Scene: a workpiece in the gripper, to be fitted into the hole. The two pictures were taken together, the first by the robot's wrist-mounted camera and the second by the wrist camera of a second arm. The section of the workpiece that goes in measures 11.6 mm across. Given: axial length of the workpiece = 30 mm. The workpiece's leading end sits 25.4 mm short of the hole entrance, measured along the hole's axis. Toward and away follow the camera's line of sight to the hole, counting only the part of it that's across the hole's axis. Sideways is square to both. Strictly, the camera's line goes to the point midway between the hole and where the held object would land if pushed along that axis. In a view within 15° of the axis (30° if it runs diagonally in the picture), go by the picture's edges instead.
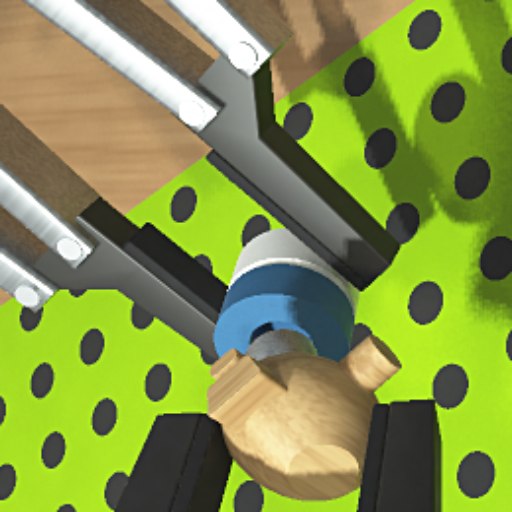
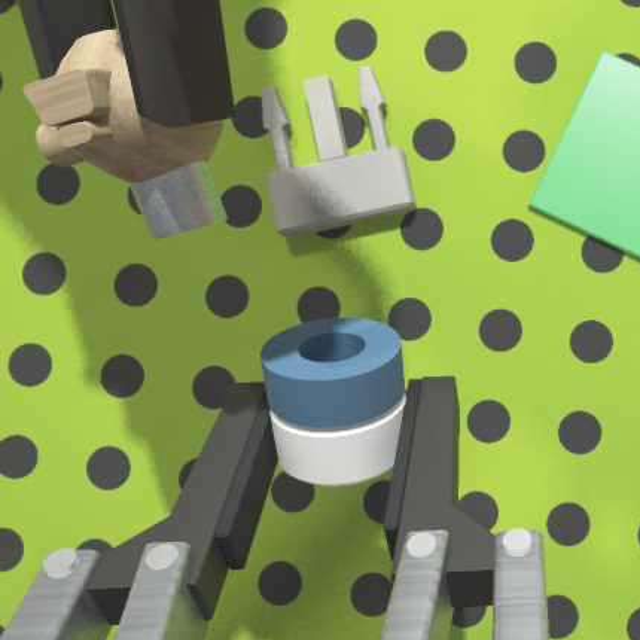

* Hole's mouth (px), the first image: (282, 345)
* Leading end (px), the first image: (279, 357)
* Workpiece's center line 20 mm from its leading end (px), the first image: (308, 430)
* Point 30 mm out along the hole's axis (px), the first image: (253, 456)
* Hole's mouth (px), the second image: (332, 346)
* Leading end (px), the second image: (191, 230)
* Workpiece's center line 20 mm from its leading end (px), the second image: (140, 104)
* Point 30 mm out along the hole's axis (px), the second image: (311, 188)
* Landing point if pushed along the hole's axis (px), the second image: (219, 368)
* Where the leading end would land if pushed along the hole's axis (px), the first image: (302, 267)

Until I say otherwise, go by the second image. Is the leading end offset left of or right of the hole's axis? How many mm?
19.1 mm left

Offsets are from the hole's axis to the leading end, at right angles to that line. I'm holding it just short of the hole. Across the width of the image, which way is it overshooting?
To the left.

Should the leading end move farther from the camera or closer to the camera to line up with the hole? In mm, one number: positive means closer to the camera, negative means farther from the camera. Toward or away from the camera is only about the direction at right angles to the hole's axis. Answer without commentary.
-2.2

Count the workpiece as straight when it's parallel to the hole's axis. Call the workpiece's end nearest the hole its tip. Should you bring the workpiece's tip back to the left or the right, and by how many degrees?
The left, 11°

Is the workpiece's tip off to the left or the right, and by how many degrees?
The right, 11°

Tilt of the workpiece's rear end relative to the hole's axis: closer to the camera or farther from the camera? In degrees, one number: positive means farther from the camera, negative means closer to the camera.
+18

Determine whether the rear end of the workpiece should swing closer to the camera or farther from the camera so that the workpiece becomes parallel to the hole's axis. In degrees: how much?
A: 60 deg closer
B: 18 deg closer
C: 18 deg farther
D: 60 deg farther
B

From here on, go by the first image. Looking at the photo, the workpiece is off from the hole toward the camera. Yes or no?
Yes

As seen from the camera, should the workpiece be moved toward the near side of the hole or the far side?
far
